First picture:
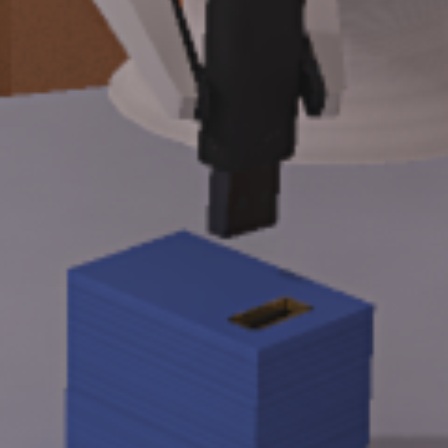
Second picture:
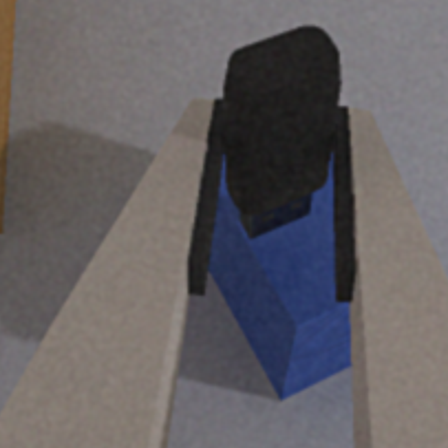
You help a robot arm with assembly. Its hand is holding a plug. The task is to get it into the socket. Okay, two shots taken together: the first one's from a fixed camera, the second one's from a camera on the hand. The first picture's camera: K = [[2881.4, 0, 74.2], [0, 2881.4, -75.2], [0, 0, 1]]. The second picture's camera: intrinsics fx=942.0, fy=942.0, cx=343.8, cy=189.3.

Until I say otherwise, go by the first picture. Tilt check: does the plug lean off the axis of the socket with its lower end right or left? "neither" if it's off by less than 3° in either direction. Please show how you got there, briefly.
Lower end at x=241, y=229
30 mm back along its center line: x=252, y=50
If it were straight, that would be at x=247, y=52
The difference has a component of 5.9 px right
At about 6.3 px/mm, that's 5.9 / 6.3 = 0.9 mm
Its back end leans asin(0.9 / 30) = 2° that way, so its lower end points left
Answer: neither
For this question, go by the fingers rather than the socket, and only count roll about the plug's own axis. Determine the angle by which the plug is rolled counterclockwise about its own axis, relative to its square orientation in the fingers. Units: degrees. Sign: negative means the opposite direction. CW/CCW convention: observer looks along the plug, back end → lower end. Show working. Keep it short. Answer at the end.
Across its lower end, its midline runs from x=232, y=225 to x=251, y=233
Square in the fingers, that would run from x=238, y=224 to x=245, y=233
So it's rolled about 30° counterclockwise
Answer: 30
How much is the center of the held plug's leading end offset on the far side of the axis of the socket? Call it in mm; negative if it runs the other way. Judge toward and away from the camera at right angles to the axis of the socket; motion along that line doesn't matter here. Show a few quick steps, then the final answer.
The first picture: lower end at x=241, y=229, socket at x=270, y=314
The second picture: lower end at x=275, y=217, socket at x=280, y=149
Let g be the gap along the axis, d the offset away from the first picture's camera, and s the offset to the right in the first picture
s ≈ -4.9 mm
In the first picture it looks 13.4 mm out along the axis: 0.92 g + 0.39 d = 13.4
In the second picture it looks -12.2 mm out along the axis: 0.58 g - 0.8 d + 0.18 s = -12.2
Solving: g = 6.6 mm, d = 18.9 mm
Answer: 18.9
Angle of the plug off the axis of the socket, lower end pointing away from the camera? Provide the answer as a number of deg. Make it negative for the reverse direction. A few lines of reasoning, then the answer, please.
If it were straight, the plug would be seen about 69° from end-on
It's seen about 70° from end-on
Its back end leans 70 - 69 = 1° away from the camera, so its lower end points towards the camera
Answer: -1
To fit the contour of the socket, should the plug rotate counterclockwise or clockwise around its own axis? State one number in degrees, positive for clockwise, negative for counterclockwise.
-1
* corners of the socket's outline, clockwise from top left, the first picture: x=230, y=319, x=286, y=298, x=310, y=308, x=254, y=329
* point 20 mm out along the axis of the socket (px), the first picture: x=274, y=193
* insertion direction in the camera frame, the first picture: [-0.01, 0.96, 0.27]
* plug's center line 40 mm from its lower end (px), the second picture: x=283, y=77
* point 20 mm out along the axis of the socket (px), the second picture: x=288, y=84
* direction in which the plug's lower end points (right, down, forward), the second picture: [-0.09, 0.52, 0.85]
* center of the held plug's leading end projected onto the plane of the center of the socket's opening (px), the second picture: x=272, y=235
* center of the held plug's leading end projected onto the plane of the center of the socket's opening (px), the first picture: x=240, y=266
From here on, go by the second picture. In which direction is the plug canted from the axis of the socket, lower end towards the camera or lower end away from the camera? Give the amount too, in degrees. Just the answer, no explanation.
away, 1°
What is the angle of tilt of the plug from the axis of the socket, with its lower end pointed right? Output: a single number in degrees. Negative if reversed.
2
